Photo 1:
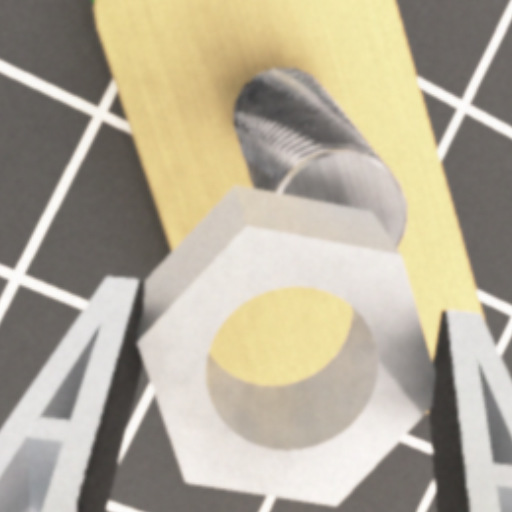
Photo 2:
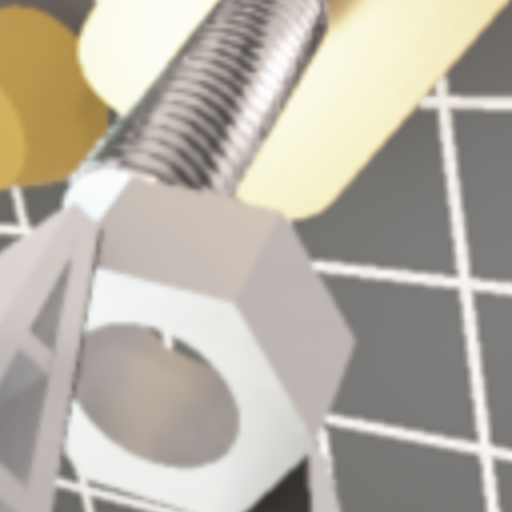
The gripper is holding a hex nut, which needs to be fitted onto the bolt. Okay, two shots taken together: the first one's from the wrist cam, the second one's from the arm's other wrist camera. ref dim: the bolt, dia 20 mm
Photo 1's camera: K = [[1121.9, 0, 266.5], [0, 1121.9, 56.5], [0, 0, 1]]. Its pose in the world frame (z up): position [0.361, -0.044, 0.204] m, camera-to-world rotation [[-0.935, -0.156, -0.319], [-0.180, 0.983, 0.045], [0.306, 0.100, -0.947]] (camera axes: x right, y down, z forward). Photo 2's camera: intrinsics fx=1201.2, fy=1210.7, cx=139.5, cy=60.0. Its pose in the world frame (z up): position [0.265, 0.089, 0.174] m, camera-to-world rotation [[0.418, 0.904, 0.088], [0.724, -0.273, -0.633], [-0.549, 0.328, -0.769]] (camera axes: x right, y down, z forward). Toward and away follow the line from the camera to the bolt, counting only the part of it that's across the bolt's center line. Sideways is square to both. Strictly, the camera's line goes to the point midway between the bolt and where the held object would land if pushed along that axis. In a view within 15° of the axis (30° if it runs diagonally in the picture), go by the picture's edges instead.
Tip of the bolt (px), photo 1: (340, 218)
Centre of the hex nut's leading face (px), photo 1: (275, 312)
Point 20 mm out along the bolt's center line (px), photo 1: (368, 269)
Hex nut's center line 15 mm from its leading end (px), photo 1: (290, 362)
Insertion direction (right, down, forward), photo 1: [-0.11, -0.17, 0.98]
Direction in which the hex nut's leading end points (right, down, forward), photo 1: [-0.11, -0.17, 0.98]
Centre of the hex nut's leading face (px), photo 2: (205, 300)
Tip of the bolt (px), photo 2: (126, 231)
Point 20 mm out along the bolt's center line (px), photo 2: (58, 330)
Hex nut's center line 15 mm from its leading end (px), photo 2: (158, 385)
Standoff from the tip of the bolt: 8.4 mm
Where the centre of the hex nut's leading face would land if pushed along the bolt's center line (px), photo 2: (228, 259)
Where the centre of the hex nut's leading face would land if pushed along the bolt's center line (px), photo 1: (268, 289)
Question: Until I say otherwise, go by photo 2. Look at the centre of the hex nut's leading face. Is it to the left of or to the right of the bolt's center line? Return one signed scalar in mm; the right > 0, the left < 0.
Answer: 12.8
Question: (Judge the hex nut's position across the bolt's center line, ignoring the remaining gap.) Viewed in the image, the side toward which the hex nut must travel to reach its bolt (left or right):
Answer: Left
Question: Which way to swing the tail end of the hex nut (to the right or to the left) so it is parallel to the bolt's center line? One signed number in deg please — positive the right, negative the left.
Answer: 0.0
